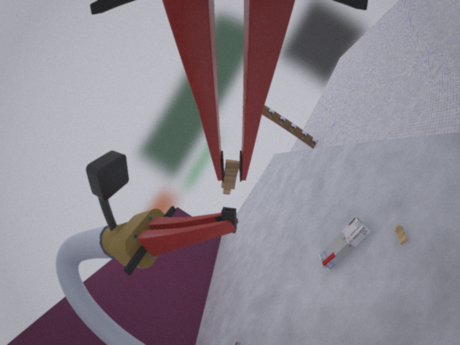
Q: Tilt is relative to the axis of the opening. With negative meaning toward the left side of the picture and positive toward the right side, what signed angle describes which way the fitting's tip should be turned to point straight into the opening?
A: +13°
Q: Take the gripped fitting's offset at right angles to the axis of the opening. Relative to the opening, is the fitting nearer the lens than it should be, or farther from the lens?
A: Nearer
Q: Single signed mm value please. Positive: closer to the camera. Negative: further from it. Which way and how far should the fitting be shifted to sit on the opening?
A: -3.0
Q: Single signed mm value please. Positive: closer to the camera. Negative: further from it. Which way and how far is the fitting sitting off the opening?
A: 3.0
